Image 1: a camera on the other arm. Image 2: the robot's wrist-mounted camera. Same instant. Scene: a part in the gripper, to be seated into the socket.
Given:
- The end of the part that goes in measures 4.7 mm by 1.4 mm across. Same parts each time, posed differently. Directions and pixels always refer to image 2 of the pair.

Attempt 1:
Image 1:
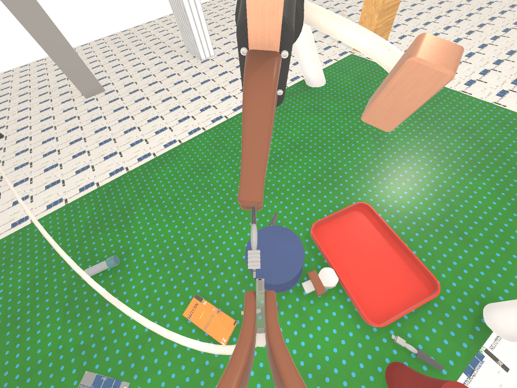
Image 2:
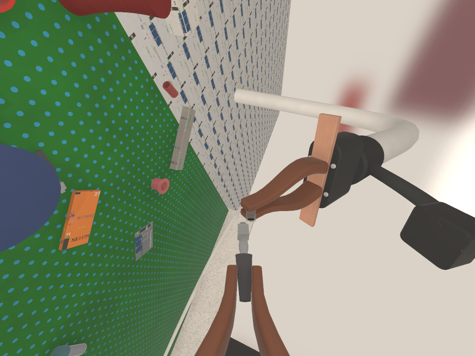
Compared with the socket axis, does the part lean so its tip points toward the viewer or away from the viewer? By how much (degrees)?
0.5° toward
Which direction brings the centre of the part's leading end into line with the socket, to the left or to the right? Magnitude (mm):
6 mm right
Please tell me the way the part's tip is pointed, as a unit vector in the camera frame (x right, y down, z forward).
[-0.01, -0.48, 0.87]

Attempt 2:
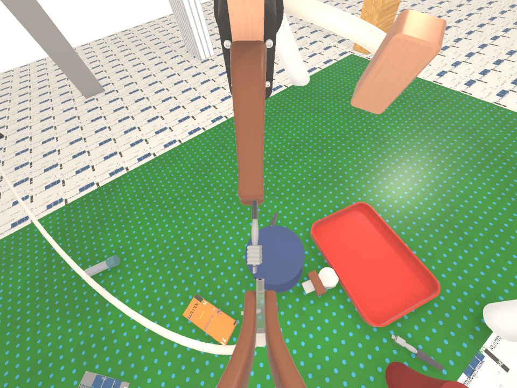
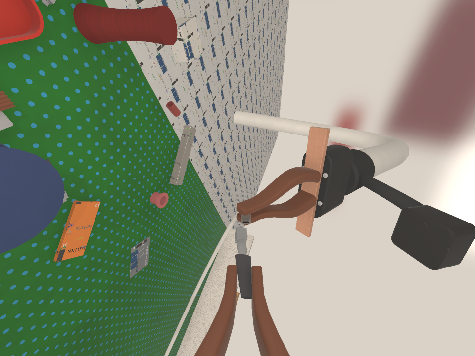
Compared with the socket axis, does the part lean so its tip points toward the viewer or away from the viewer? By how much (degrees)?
0.6° away
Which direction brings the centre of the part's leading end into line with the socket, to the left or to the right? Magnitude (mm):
4 mm right
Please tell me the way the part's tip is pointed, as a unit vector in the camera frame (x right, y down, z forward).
[-0.06, -0.37, 0.93]

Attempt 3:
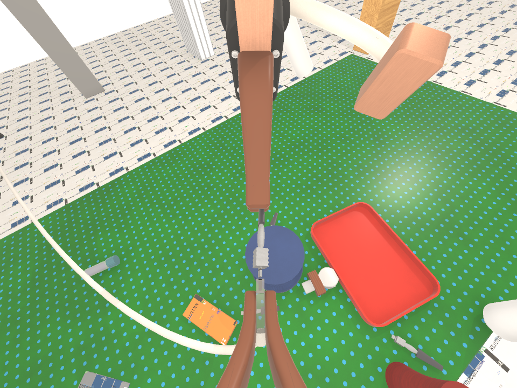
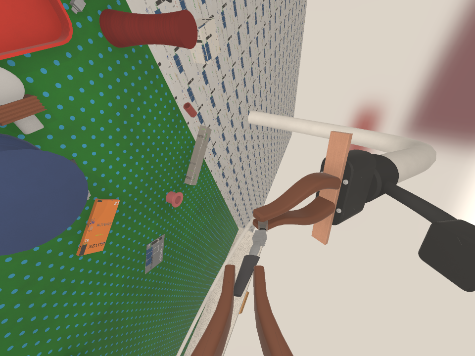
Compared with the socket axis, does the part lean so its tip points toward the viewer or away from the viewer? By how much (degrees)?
2.7° away
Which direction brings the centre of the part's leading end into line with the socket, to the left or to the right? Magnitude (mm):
0 mm
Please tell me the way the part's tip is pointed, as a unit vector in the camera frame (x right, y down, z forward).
[0.34, -0.33, 0.88]

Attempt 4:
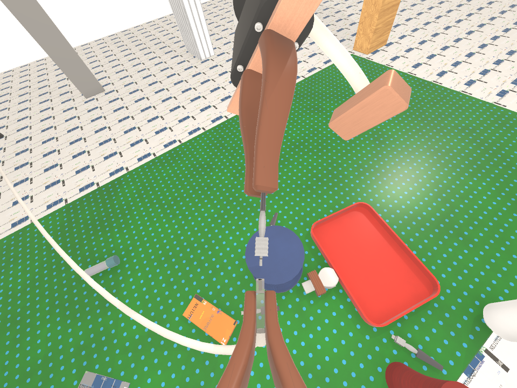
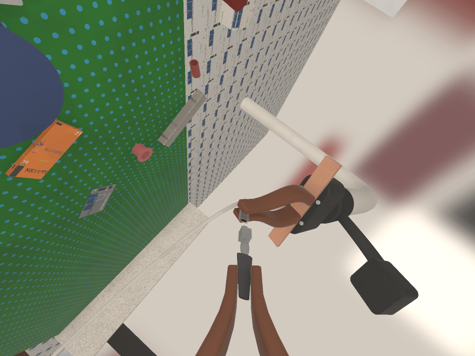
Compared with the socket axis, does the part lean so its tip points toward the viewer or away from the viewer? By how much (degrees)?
2.6° away
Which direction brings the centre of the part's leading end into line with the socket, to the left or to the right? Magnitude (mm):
1 mm left
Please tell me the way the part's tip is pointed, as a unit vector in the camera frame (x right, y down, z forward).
[0.04, -0.39, 0.92]

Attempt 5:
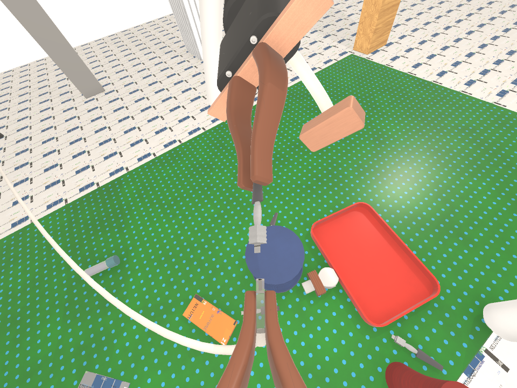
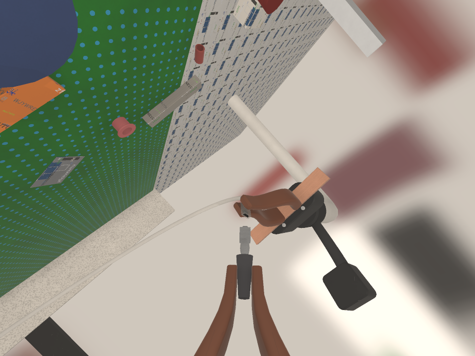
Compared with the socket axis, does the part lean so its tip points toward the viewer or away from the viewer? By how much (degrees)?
3.4° away
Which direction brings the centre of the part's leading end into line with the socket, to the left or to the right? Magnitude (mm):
2 mm right
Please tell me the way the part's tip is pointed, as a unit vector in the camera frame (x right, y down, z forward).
[0.04, -0.39, 0.92]

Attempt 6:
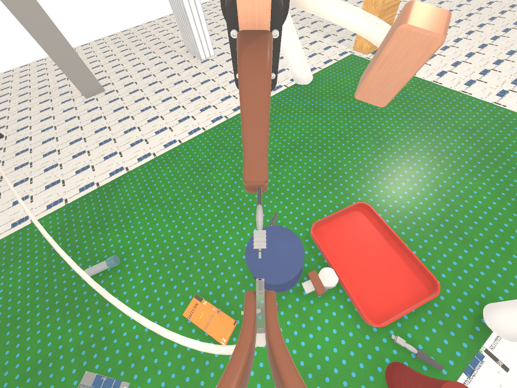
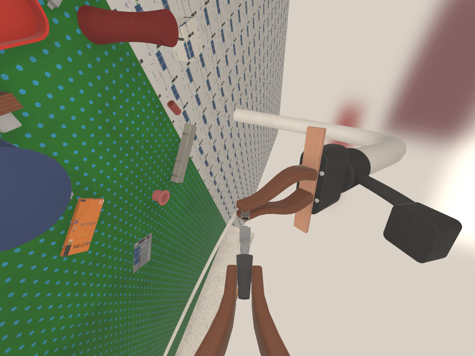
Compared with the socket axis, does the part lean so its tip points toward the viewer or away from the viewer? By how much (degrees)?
0.0°
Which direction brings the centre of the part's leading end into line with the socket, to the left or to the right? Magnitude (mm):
0 mm
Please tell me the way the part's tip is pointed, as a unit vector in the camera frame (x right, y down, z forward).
[0.04, -0.39, 0.92]
